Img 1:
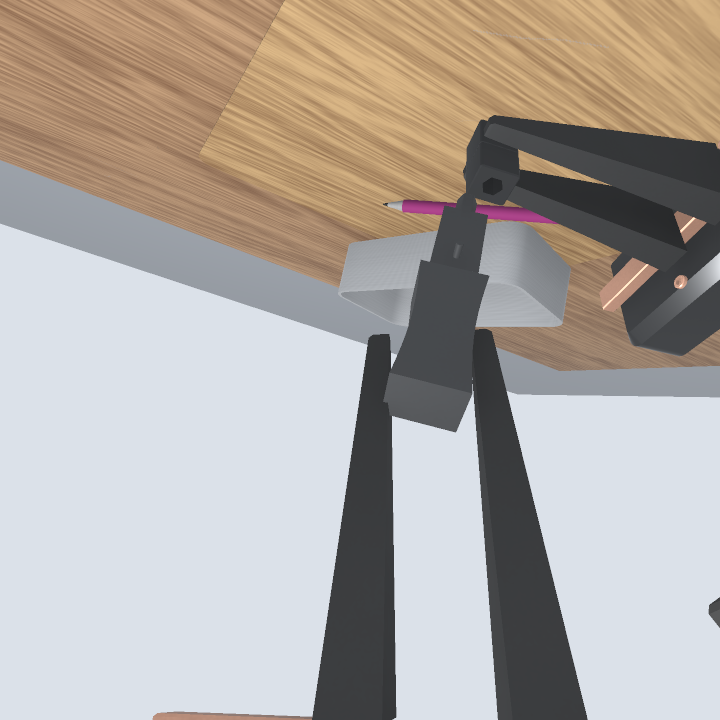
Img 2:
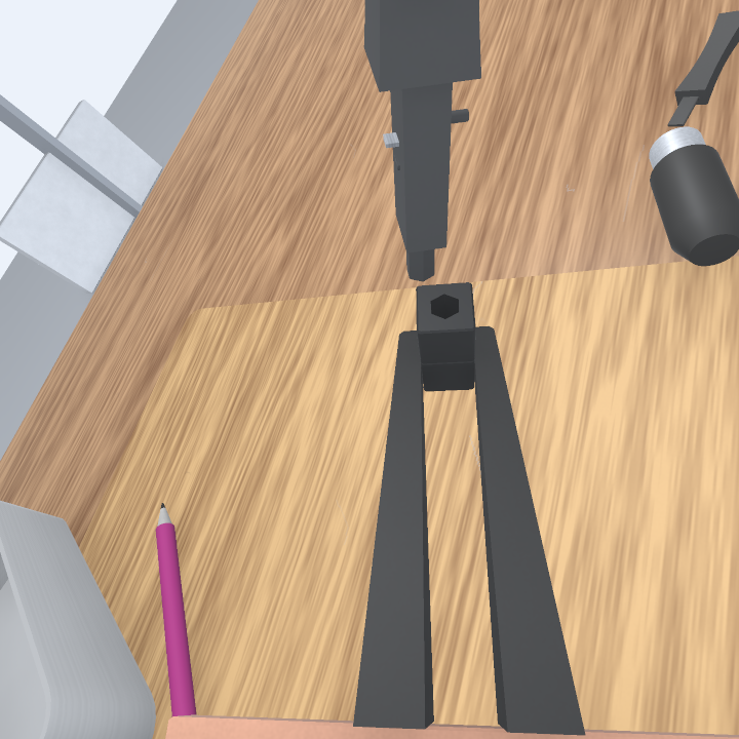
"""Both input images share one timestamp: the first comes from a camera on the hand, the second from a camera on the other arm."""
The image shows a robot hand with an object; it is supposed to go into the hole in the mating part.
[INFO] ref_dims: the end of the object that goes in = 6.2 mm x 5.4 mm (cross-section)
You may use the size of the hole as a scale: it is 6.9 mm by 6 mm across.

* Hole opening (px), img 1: (492, 186)
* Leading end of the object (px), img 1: (467, 201)
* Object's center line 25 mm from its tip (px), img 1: (457, 249)
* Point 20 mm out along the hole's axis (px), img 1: (493, 229)
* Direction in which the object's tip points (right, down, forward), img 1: [0.24, -0.73, 0.63]
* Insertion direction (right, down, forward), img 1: [0.12, -0.81, 0.57]
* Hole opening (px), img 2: (444, 306)
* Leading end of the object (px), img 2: (420, 273)
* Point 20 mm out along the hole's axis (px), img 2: (441, 238)
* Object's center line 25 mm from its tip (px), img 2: (419, 164)
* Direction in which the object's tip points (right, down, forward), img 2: [0.07, 0.65, 0.75]
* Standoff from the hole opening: 4 mm
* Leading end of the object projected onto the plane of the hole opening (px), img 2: (421, 285)
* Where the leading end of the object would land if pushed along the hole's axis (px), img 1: (467, 192)
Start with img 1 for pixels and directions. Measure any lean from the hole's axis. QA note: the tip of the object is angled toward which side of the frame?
Right
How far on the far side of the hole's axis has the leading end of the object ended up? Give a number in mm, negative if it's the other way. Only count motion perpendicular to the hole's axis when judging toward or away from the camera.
2
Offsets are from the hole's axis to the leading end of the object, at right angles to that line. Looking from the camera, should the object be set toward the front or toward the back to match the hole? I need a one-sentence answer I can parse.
It should be set toward the front.
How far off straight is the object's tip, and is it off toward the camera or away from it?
6.9°, away from the camera
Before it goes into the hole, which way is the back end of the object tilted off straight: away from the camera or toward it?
The back end is tilted 6.9° toward the camera.
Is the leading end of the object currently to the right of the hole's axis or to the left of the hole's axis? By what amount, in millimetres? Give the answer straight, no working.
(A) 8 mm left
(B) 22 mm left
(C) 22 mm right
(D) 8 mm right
A
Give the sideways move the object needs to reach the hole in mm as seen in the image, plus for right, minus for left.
+8 mm
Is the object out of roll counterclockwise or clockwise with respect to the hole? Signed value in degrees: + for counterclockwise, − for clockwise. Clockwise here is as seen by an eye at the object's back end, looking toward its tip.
10.3
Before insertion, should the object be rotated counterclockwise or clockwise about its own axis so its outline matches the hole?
Clockwise
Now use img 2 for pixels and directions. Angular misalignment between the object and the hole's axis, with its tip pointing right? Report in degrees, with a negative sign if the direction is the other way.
-3.9
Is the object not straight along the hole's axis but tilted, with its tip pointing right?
No
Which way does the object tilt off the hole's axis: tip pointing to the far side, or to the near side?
Near side
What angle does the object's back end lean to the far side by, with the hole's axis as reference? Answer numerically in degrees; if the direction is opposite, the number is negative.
8.3
